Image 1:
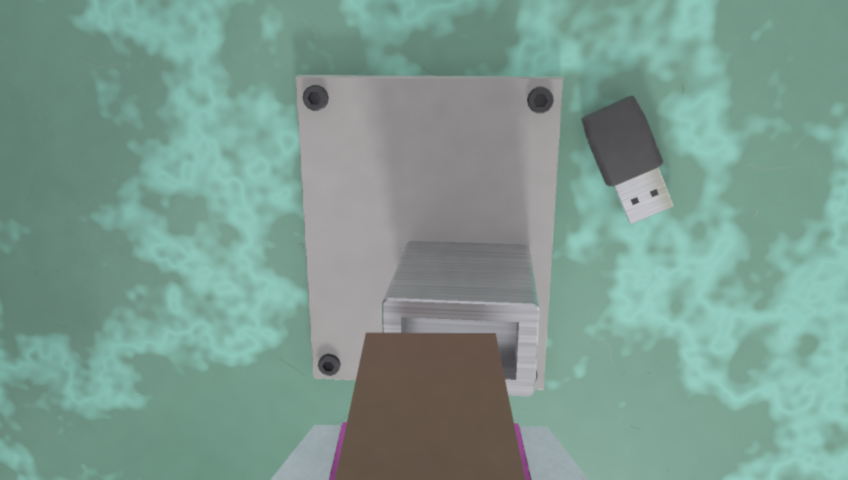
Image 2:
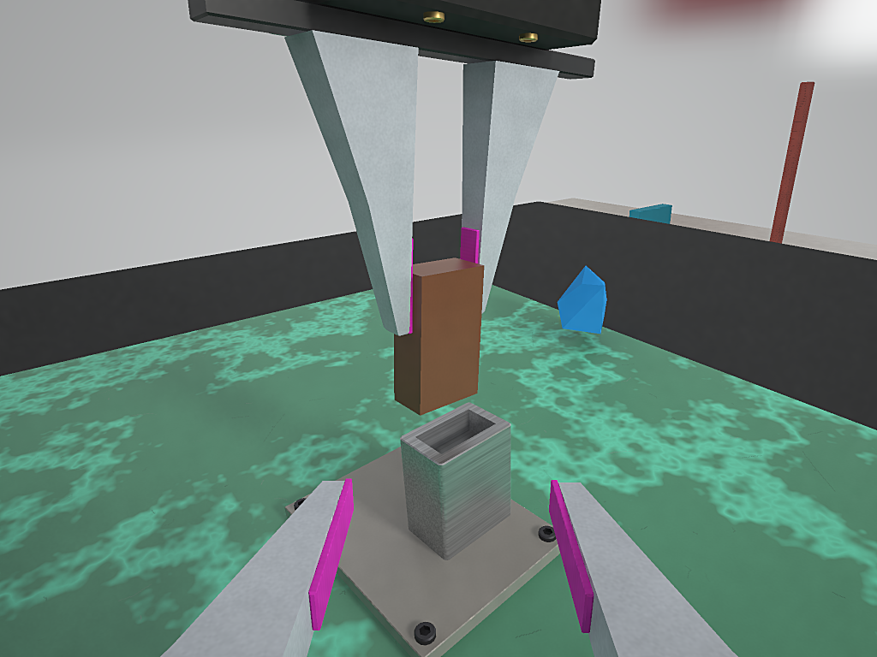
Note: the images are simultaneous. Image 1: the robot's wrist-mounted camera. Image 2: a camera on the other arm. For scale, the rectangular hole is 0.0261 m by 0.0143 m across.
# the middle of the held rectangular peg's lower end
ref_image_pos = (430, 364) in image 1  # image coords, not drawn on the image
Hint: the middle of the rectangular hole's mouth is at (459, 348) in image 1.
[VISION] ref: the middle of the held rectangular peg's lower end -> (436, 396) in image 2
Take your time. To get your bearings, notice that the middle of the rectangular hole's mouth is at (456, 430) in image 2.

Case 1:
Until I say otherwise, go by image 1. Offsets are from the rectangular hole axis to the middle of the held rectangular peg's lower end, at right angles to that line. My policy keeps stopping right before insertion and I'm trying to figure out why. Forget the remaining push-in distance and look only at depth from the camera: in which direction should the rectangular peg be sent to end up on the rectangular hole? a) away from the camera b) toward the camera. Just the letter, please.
a
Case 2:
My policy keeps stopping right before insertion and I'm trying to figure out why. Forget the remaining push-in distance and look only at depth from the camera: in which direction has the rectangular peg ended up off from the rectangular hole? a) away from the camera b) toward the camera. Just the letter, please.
b
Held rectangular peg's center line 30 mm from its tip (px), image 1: (430, 457)
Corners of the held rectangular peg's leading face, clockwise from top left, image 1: (365, 332), (495, 333), (493, 395), (367, 394)
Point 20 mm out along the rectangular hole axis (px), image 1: (453, 396)
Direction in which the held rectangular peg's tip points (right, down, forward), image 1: [0.01, -0.32, 0.95]
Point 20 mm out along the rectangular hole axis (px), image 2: (453, 381)
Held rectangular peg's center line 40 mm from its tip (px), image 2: (439, 284)
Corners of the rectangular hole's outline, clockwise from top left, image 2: (415, 437), (468, 409), (495, 423), (441, 454)
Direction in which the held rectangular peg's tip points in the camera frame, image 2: [-0.03, 0.94, 0.34]
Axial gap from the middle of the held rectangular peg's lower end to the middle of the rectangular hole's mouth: 15 mm
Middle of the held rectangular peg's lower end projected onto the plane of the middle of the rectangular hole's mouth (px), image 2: (438, 431)
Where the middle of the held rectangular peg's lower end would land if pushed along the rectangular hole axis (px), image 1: (436, 332)
